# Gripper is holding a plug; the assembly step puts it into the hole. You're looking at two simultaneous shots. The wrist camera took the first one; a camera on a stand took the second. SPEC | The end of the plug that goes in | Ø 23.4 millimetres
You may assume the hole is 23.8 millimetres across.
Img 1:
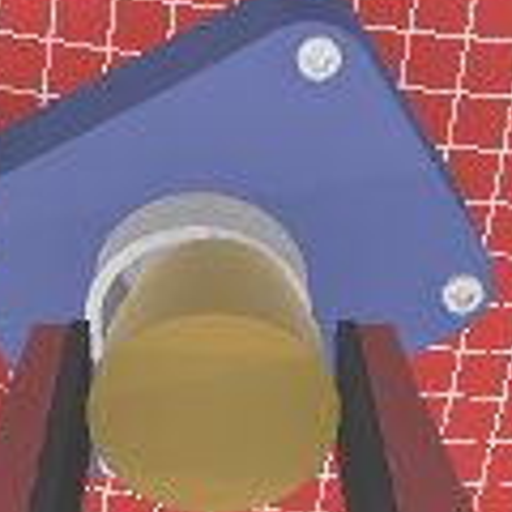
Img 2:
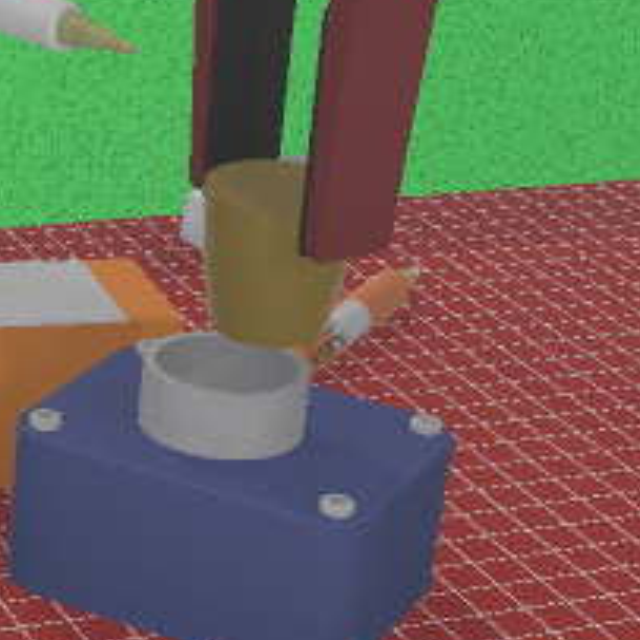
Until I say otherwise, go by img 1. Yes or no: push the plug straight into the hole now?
No. Move the plug 1.7 mm left and 5.9 mm away from the camera. Then slide it straight in.
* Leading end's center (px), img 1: (213, 309)
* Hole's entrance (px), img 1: (197, 326)
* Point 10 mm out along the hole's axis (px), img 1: (195, 365)
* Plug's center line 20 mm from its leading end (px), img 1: (213, 400)
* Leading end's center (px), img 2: (267, 324)
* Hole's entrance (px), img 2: (227, 363)
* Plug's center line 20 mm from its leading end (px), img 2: (280, 207)
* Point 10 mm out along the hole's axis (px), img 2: (233, 306)
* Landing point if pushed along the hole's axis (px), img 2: (263, 362)
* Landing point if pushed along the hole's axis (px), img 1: (214, 285)
